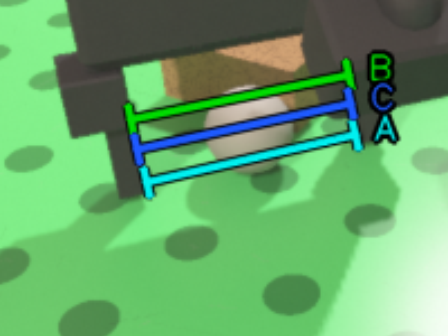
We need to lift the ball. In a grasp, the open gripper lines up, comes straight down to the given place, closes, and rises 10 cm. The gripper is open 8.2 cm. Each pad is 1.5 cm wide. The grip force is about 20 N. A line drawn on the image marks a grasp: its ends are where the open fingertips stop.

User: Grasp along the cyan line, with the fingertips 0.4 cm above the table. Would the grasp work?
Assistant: Yes.
